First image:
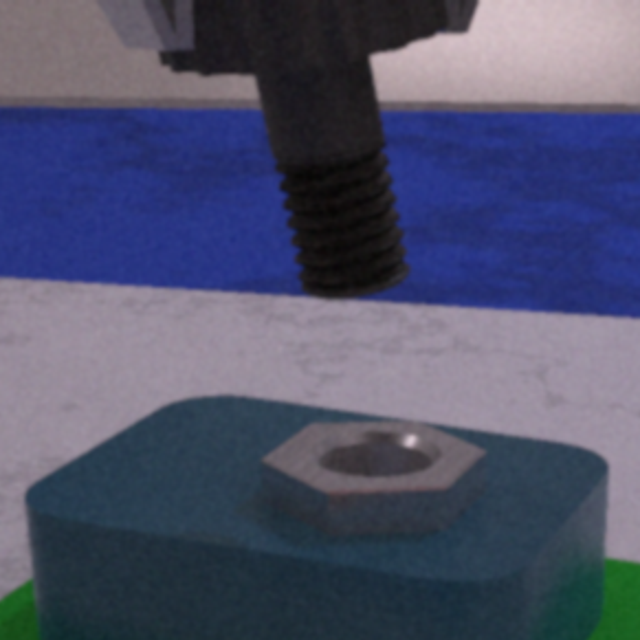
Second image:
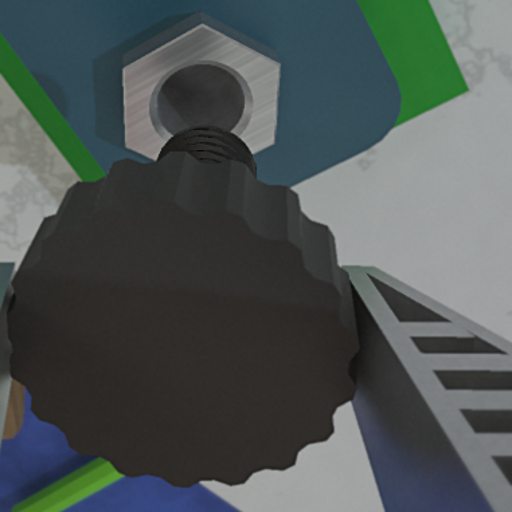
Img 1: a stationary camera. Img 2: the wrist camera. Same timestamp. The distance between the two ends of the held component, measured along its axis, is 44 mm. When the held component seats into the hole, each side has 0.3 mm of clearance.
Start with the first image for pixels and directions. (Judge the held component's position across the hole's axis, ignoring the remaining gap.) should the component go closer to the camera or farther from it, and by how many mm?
closer to the camera, 1.1 mm

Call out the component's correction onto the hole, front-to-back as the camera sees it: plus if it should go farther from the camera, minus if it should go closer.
-1.1 mm

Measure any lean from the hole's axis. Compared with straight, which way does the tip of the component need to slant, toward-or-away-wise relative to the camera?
Toward the camera

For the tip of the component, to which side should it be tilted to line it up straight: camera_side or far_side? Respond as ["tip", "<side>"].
["tip", "camera_side"]

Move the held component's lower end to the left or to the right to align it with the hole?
right

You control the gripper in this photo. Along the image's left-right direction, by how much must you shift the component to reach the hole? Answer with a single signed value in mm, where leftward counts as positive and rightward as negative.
-2.3 mm

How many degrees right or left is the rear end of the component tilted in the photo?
10° left.
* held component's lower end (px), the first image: (356, 282)
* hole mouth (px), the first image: (375, 453)
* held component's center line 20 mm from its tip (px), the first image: (327, 140)
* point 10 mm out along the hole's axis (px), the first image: (374, 388)
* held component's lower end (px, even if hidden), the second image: (206, 168)
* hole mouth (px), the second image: (201, 107)
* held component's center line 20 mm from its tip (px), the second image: (194, 236)
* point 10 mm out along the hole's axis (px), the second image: (205, 133)
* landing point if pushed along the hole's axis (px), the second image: (194, 97)
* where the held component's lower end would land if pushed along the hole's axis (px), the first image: (359, 451)
